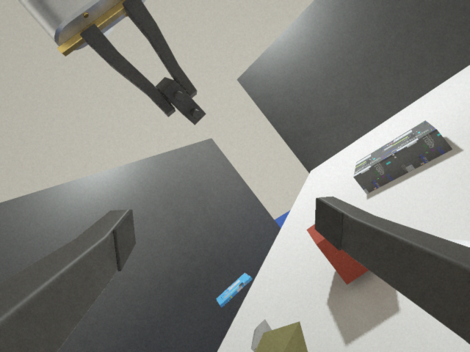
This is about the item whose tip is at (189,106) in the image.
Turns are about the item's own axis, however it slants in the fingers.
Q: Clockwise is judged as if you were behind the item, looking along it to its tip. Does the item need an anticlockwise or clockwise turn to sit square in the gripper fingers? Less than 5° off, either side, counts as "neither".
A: anticlockwise
